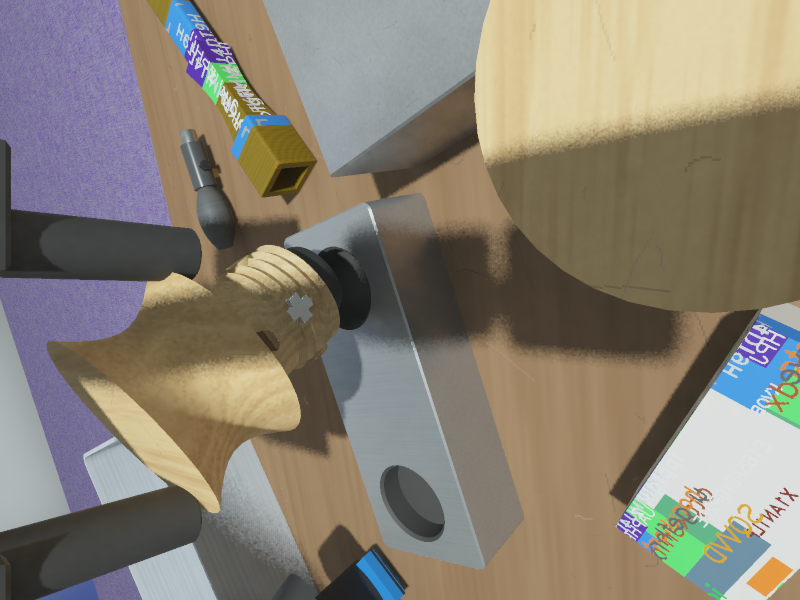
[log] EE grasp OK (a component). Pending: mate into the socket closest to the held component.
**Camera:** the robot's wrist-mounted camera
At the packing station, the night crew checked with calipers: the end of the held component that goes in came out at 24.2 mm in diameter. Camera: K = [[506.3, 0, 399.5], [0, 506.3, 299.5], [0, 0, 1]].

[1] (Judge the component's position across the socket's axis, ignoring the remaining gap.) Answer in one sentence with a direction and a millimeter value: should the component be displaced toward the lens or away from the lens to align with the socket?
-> It should be displaced 1.7 mm toward the lens.
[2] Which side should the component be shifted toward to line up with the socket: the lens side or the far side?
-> the lens side
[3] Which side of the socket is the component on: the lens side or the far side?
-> the far side
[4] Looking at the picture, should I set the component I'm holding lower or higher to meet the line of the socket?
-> lower
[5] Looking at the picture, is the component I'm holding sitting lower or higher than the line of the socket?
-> higher
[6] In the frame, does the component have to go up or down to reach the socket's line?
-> It has to go down in the frame.
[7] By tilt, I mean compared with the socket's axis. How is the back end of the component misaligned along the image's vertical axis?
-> Tilted down
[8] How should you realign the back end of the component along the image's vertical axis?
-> Tilt it up
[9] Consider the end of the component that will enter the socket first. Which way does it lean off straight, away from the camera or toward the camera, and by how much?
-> Toward the camera, 4°
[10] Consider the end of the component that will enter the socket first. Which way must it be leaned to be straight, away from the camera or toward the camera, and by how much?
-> Away from the camera, 4°
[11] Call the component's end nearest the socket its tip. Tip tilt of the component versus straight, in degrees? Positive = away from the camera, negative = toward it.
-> -4°
